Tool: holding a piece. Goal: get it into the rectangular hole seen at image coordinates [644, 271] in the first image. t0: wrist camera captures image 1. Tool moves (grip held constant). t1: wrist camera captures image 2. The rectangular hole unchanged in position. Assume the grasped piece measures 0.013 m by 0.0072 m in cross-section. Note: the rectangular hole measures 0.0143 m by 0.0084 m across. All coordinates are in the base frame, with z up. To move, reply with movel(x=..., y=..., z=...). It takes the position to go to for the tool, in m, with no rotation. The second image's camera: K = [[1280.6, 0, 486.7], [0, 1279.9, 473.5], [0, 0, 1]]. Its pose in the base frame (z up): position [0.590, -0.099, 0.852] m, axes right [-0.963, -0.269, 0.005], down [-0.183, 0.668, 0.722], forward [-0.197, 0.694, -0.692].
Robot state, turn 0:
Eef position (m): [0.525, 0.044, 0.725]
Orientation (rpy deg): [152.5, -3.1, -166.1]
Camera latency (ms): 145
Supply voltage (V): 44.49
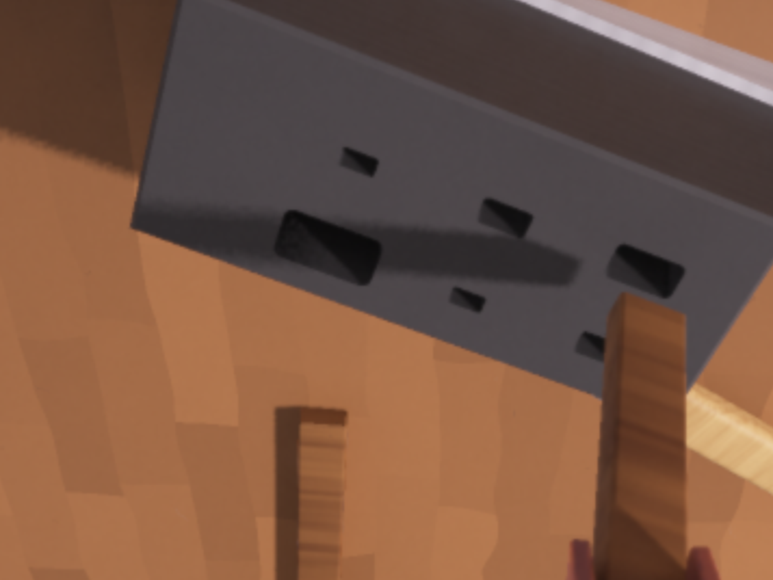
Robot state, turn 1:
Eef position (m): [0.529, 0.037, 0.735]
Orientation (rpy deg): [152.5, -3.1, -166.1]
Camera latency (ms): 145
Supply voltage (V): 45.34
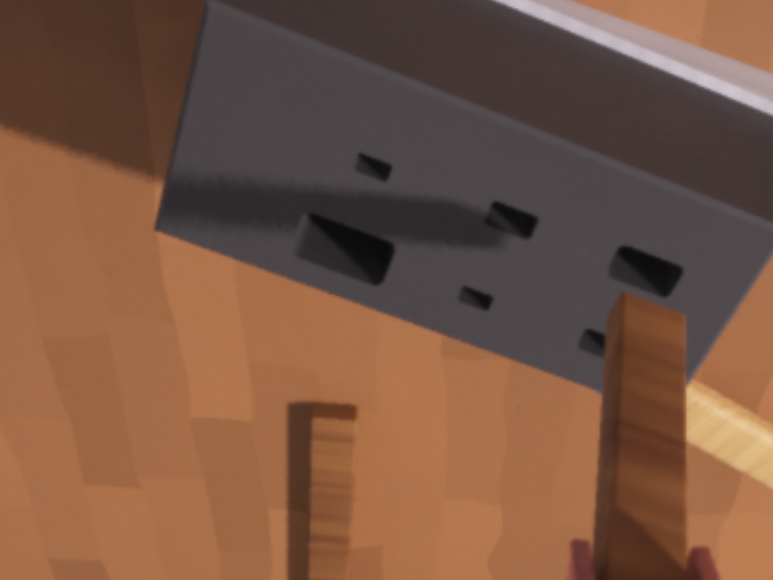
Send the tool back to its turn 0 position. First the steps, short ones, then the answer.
Now at [0.529, 0.037, 0.735]
Move by [-0.004, 0.007, -0.010]
x: 0.529 - 0.004 = 0.525
y: 0.037 + 0.007 = 0.044
z: 0.735 - 0.010 = 0.725
So: movel(x=0.525, y=0.044, z=0.725)

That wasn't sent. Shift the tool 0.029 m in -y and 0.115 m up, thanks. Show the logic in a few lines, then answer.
Now at [0.529, 0.037, 0.735]
Move by [0.000, -0.029, 0.115]
x: 0.529 + 0.000 = 0.529
y: 0.037 - 0.029 = 0.008
z: 0.735 + 0.115 = 0.850
So: movel(x=0.529, y=0.008, z=0.850)

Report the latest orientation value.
[152.5, -3.1, -166.1]
